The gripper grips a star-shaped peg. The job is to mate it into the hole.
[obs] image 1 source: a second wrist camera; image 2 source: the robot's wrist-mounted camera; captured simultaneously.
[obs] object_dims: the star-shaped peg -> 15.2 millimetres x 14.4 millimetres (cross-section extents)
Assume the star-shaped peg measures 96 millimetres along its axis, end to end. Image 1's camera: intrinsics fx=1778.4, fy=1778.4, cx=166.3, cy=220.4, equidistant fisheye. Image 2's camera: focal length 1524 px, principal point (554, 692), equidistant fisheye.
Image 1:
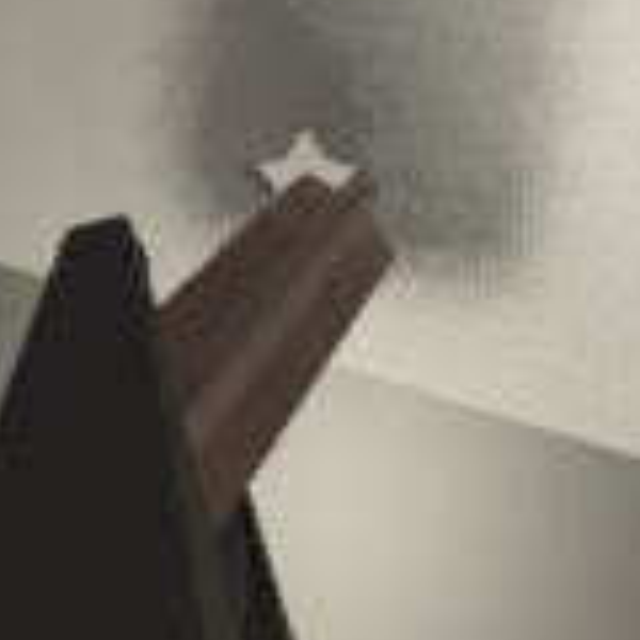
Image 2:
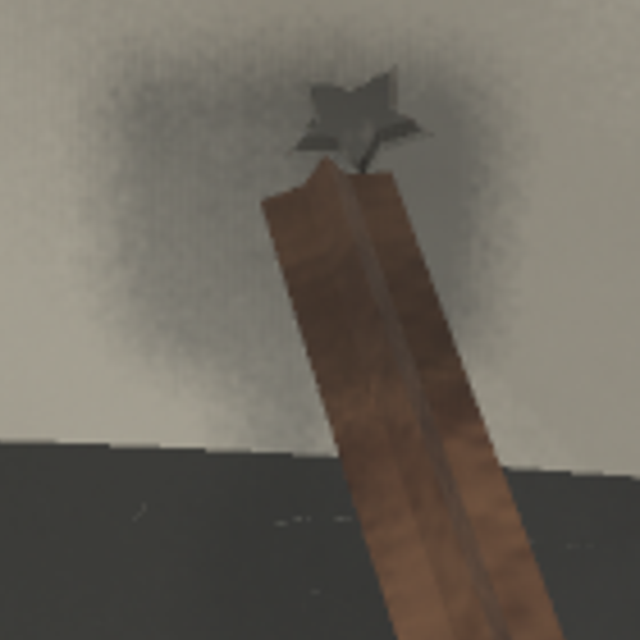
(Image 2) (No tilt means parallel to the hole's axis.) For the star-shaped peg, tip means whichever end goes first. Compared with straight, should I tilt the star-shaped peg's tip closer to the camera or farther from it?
Farther from the camera.
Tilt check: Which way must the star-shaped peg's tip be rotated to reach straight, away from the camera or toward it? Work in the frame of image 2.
The tip must be rotated 15° away from the camera.
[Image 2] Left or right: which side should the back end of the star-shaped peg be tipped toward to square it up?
Left
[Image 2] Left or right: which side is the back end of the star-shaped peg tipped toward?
Right
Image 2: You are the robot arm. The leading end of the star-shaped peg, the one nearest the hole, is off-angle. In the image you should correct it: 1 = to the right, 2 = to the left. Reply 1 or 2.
1
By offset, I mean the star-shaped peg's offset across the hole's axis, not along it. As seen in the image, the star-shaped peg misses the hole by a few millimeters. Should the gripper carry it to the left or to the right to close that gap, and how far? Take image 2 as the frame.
To the right, 5 mm
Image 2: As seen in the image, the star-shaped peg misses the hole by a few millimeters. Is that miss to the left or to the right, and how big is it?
To the left, 5 mm
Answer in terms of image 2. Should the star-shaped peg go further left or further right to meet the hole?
right
